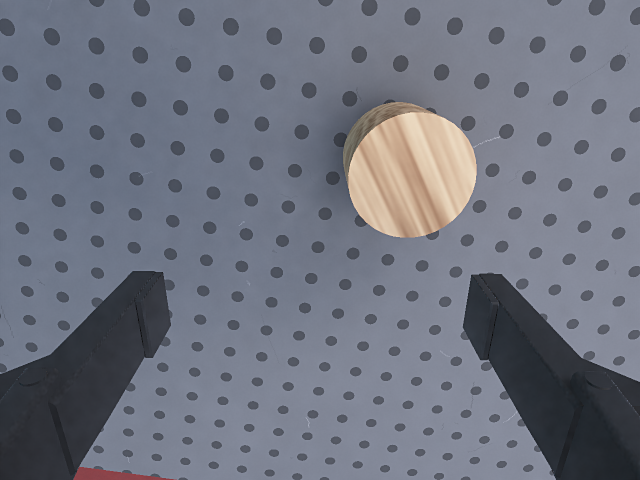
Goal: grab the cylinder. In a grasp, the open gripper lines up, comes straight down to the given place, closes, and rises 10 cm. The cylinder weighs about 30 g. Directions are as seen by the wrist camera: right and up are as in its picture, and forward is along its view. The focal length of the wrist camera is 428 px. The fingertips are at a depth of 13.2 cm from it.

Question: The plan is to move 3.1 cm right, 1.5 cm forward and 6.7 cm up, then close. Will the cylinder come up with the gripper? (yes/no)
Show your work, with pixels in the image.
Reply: Open fingertips: (272, 95) and (541, 98)
Their height above the table: 2.0 cm
Way in: clear.
The fingers overlap it by 1.5 cm from their tips.
They meet a corner or a slope.
That's too steep for friction to hold.
Answer: no

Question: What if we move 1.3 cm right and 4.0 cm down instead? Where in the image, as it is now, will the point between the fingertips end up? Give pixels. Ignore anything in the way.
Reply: (360, 430)

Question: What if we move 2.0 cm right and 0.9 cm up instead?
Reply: (383, 271)

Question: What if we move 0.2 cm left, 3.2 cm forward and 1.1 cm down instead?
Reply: (312, 317)

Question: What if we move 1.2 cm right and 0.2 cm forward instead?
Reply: (356, 298)
